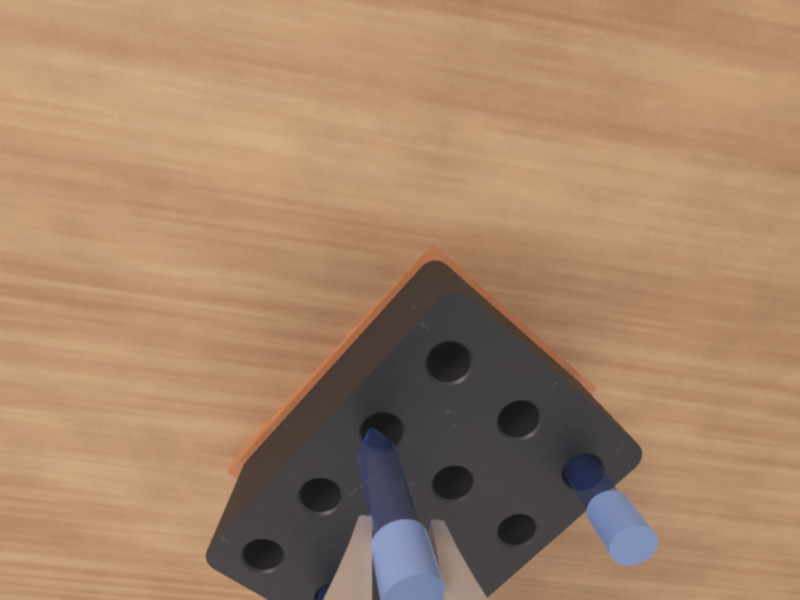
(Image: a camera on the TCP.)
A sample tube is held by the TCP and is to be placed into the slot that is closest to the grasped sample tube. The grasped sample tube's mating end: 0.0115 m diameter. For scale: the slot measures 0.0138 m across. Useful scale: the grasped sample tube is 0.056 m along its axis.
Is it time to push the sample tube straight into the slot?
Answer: Not yet. Tilt the sample tube's back end 9 deg left and 5 deg closer to the camera, pivoting on its tip. Shift the sample tube 3.4 mm right and 0.8 mm farther from the camera. Then guide it straight in.
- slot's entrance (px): (382, 432)
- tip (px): (371, 431)
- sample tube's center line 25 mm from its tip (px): (386, 488)
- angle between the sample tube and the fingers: 10 deg
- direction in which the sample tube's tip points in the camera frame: [-0.22, -0.36, 0.91]
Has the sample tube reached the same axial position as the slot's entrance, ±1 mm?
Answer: yes
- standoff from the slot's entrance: 0.4 mm
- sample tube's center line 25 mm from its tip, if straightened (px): (371, 484)
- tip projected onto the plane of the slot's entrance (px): (371, 430)
